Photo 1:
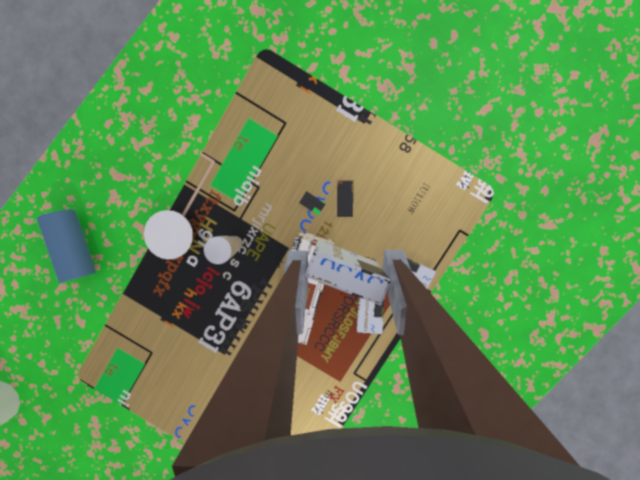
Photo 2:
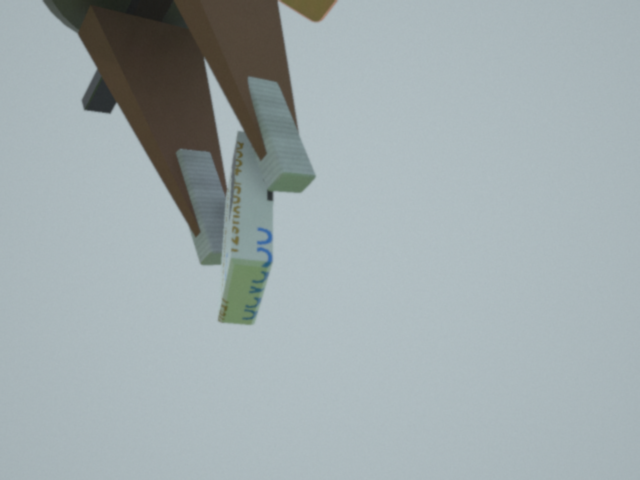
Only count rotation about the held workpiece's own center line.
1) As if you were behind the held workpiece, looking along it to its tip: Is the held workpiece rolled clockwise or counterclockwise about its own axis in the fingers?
Clockwise
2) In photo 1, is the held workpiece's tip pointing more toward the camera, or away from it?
Away
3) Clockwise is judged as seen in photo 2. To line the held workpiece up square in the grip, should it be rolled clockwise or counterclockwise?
Clockwise
